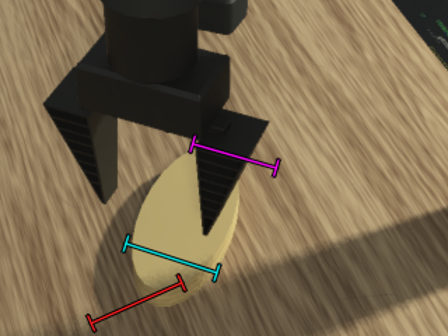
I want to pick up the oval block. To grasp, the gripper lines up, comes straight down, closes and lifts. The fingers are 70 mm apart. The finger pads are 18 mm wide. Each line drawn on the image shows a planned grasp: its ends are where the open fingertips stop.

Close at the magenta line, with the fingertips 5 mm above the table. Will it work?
No.
